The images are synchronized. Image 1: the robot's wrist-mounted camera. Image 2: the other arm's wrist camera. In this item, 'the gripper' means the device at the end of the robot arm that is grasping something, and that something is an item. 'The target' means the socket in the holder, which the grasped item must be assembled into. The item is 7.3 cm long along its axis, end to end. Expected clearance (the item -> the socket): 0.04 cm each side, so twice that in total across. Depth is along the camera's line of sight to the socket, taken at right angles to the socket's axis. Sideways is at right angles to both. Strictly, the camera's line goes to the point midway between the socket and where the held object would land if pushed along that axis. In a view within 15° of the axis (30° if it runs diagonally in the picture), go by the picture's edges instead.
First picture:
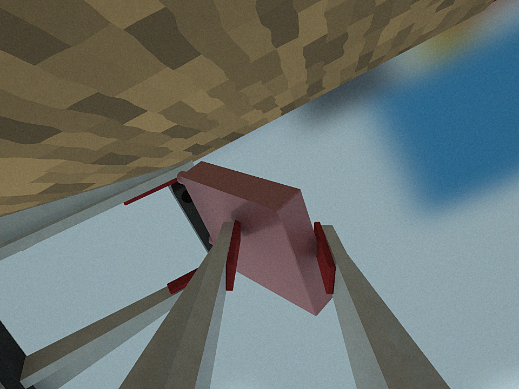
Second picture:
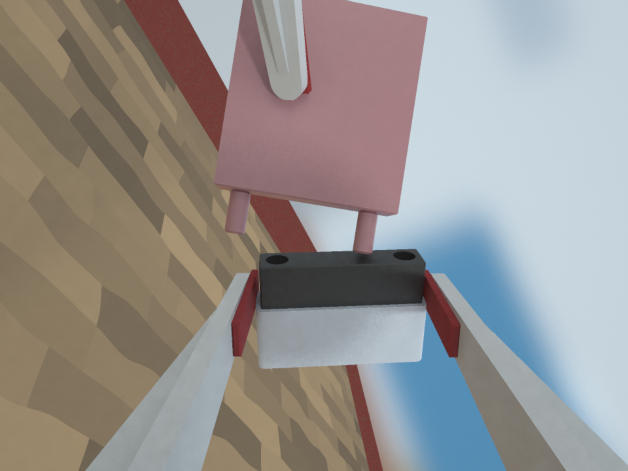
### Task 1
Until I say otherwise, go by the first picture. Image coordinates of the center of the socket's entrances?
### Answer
(206, 227)
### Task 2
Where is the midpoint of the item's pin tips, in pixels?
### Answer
(198, 209)
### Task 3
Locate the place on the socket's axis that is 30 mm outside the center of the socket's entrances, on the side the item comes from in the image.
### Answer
(218, 251)
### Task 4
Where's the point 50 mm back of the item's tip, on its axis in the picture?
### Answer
(266, 239)
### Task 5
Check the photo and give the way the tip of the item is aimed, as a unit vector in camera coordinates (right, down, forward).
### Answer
[-0.66, -0.23, 0.71]
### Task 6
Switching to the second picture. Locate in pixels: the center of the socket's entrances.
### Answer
(341, 257)
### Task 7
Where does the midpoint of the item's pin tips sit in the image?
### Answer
(298, 243)
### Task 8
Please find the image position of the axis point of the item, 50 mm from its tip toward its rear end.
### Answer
(324, 82)
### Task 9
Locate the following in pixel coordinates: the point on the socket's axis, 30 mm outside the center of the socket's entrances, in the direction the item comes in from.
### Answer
(344, 161)
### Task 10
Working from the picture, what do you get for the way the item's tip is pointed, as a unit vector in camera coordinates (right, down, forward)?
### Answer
[-0.15, 0.99, -0.02]
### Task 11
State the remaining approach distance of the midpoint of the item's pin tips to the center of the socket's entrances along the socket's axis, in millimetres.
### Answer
5 mm
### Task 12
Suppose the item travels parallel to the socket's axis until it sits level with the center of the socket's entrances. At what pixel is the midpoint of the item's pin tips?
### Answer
(299, 257)
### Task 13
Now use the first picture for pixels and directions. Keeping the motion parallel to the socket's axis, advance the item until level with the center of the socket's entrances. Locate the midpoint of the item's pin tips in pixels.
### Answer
(196, 206)
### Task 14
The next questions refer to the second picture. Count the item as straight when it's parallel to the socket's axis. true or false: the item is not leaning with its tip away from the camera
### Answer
true
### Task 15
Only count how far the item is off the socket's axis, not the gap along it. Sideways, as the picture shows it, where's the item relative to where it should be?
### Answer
Too far left
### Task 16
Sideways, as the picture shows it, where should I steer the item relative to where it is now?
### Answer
Further right
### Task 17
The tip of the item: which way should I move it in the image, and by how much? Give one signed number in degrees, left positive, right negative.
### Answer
-8.3°
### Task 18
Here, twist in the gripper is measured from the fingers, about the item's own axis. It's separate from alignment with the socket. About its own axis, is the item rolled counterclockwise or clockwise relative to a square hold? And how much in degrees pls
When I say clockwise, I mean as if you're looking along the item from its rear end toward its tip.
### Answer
Counterclockwise, 26.6°
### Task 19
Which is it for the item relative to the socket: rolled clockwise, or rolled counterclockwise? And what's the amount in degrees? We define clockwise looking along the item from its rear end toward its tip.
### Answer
Clockwise, 0.9°
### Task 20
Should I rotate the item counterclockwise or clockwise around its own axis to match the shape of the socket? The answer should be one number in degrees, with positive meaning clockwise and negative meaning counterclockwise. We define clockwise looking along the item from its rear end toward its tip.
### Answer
-0.9
